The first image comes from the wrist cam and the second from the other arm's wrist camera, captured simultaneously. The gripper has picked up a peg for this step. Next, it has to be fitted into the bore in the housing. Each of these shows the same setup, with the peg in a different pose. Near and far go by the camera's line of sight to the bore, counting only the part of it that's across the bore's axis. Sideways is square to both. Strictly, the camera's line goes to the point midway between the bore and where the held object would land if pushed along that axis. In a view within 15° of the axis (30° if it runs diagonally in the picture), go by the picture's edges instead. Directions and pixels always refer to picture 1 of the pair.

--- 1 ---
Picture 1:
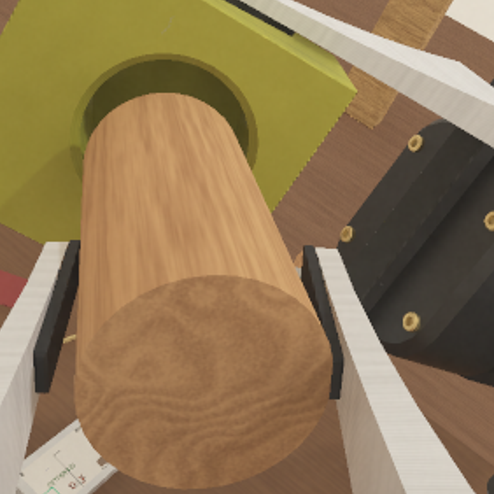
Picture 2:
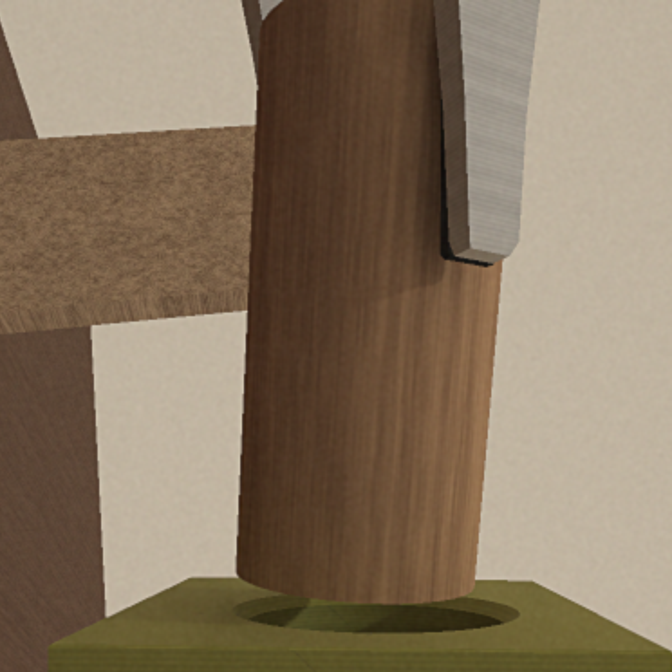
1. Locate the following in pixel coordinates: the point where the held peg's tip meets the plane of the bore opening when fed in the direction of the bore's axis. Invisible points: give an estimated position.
(163, 158)
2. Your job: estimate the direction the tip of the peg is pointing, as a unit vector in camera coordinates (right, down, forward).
[-0.14, -0.35, 0.93]
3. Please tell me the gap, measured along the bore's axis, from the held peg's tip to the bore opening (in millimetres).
4 mm

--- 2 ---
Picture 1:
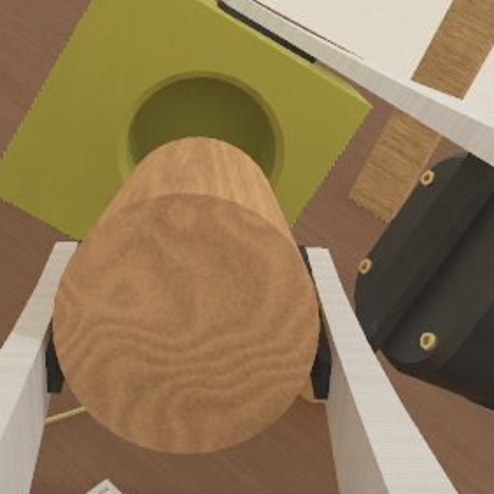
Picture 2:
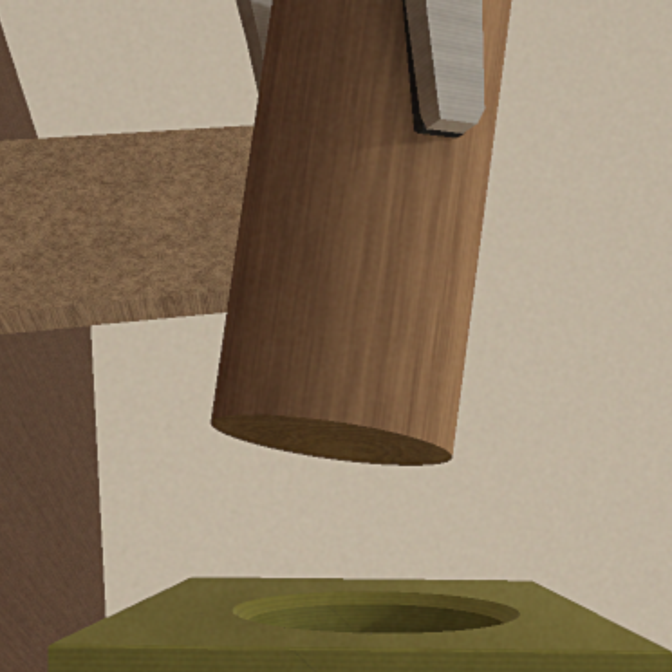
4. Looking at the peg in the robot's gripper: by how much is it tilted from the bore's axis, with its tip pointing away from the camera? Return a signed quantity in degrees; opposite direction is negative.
+8.9
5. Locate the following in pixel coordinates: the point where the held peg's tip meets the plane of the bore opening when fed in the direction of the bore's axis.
(198, 180)
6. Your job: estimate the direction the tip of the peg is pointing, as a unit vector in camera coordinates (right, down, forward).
[0.00, -0.08, 1.00]
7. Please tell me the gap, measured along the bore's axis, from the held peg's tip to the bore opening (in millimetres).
22 mm

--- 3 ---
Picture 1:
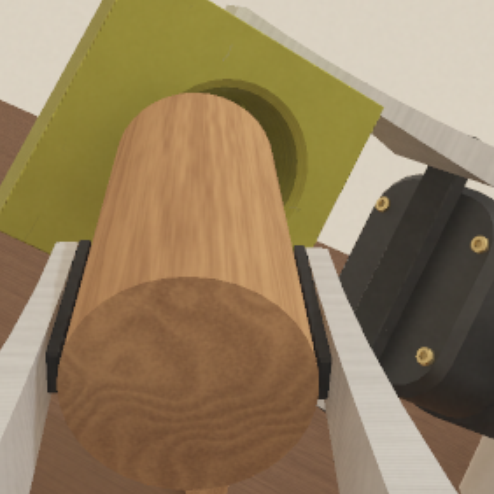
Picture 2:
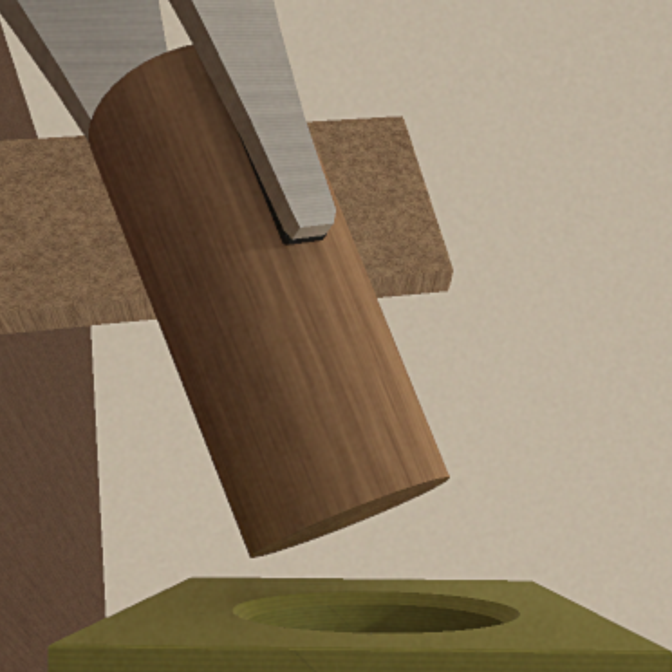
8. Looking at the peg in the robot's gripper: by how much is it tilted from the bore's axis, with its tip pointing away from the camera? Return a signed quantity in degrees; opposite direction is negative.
+7.7
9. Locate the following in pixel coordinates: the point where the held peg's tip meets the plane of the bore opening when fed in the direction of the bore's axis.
(179, 160)
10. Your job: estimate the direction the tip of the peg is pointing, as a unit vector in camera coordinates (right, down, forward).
[-0.01, -0.35, 0.94]
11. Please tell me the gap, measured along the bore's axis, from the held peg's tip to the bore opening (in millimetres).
12 mm

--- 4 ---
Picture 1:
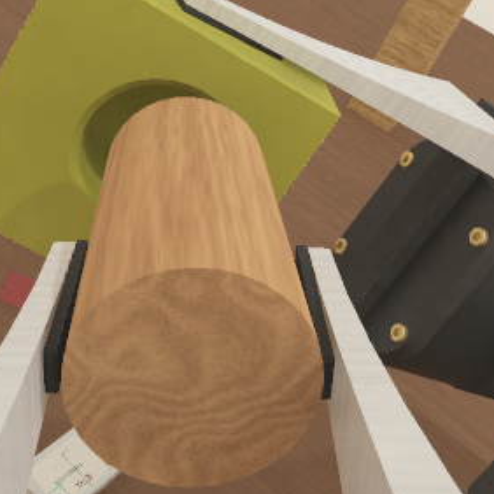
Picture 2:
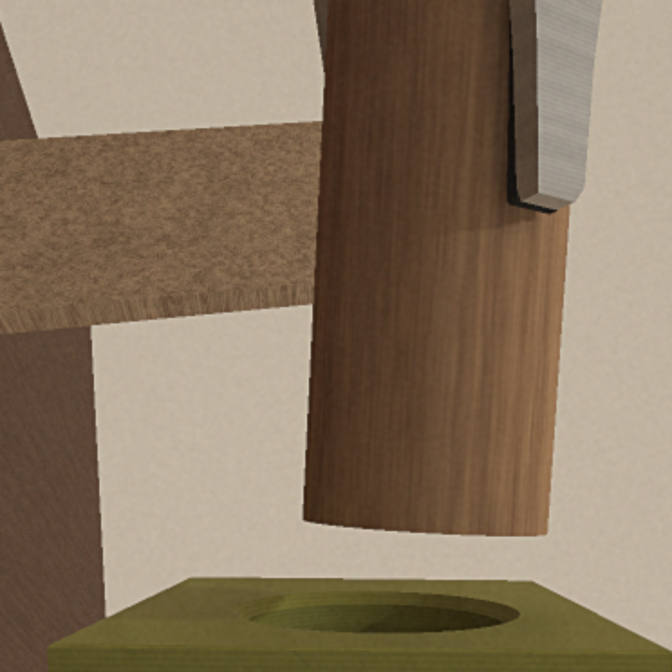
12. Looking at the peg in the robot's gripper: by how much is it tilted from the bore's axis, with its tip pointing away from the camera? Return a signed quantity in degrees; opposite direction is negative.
+1.8
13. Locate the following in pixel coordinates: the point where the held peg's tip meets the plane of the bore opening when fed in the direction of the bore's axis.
(186, 149)
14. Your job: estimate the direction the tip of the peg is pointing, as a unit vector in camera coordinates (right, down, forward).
[-0.04, -0.32, 0.94]
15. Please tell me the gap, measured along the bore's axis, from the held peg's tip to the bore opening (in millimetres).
11 mm

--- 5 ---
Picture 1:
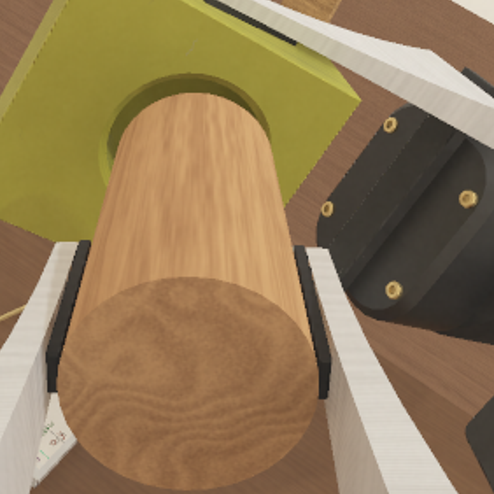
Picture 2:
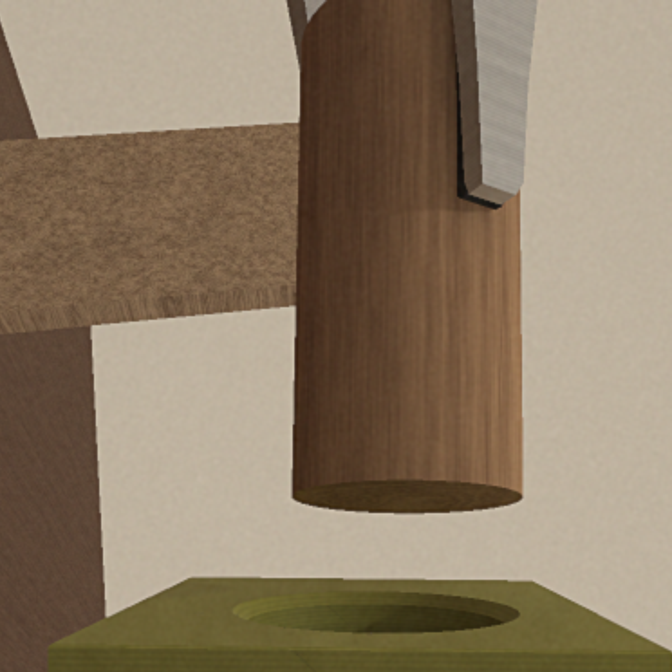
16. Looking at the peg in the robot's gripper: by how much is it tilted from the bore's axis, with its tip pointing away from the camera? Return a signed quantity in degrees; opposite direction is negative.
+5.9
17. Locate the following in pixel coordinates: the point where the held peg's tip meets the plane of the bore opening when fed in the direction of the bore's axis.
(186, 134)
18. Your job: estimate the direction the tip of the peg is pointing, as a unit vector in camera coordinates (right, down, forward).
[-0.01, -0.35, 0.94]
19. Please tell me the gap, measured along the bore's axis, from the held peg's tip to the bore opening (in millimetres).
15 mm
